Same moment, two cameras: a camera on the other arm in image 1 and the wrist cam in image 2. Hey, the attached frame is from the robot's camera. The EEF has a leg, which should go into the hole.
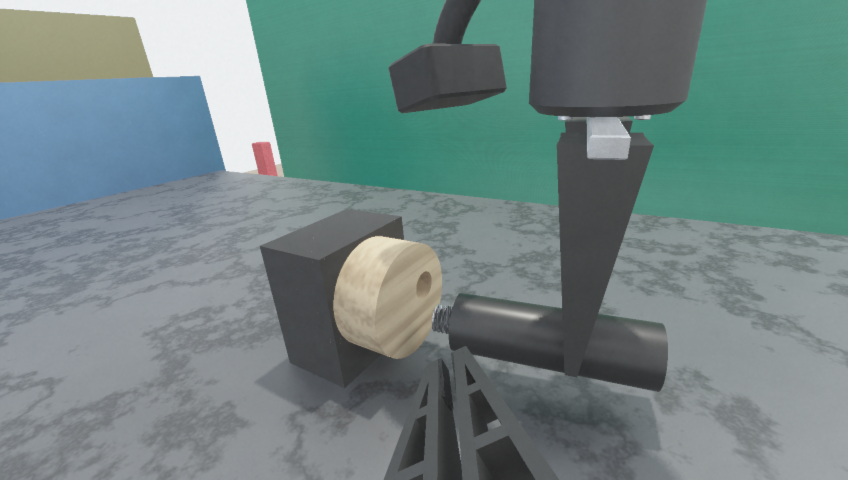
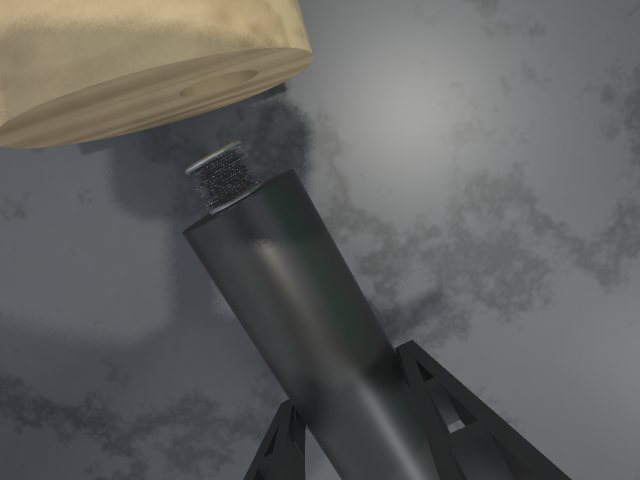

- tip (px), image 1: [435, 317]
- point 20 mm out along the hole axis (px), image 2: [250, 177]
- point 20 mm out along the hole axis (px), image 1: [454, 292]
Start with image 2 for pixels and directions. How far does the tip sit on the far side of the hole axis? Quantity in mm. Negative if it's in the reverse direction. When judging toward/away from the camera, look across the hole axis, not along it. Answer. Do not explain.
15
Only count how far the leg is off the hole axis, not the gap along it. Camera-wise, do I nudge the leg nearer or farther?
nearer
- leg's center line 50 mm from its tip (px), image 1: [527, 333]
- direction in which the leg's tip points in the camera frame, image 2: [-0.48, -0.85, -0.23]
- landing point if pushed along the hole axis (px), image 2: [193, 102]
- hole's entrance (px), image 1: [424, 285]
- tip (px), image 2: [211, 155]
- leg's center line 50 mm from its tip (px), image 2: [311, 322]
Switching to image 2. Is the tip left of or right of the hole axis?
left
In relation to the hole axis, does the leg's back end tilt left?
no
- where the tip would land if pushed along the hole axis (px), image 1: [417, 312]
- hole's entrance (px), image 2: [219, 83]
